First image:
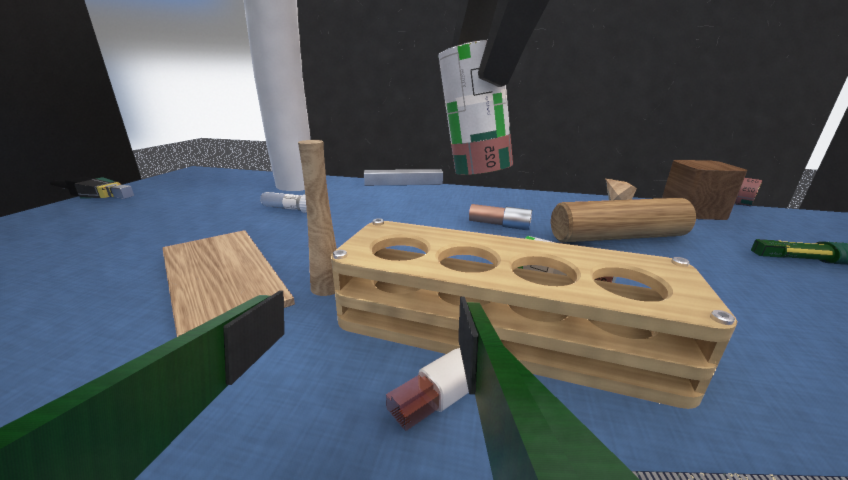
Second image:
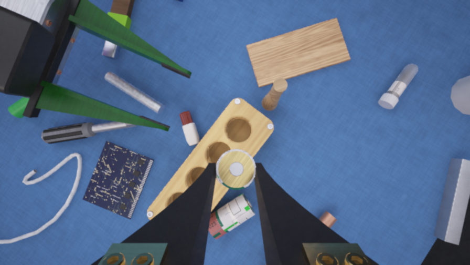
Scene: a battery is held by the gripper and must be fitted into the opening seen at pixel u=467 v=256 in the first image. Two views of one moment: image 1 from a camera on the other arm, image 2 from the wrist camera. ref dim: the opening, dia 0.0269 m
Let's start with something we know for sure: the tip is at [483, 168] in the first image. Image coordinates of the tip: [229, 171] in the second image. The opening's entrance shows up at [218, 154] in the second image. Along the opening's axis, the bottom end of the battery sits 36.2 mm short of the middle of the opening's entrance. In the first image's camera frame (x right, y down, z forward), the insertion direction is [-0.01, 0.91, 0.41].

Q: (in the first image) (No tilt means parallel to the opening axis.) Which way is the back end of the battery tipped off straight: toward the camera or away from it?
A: The back end is tipped away from the camera.
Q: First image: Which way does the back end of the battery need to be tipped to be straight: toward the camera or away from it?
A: The back end needs to be tipped toward the camera.
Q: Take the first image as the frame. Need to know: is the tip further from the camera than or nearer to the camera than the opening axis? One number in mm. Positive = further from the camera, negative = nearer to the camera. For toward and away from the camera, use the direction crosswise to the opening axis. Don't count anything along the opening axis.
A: 17.8
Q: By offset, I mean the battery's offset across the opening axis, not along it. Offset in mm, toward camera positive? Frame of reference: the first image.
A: -17.8 mm
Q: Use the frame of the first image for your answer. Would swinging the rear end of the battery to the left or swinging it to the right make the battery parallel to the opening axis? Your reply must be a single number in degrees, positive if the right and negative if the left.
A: 11
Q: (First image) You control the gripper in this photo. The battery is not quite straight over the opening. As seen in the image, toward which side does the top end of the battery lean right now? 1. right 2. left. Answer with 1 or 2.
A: 2
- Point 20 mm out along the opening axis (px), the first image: [470, 215]
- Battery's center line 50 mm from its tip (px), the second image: [236, 169]
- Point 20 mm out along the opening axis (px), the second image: [216, 155]
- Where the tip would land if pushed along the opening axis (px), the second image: [231, 167]
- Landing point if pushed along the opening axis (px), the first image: [477, 241]
